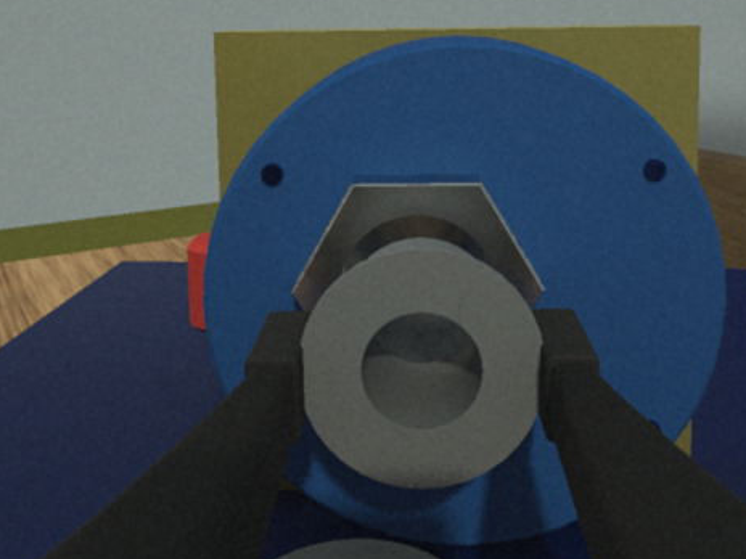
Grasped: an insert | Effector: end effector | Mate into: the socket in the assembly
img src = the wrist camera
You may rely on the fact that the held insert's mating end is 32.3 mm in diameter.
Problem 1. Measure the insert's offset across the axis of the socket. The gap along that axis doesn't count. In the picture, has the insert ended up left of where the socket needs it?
No
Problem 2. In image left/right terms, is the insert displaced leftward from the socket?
No
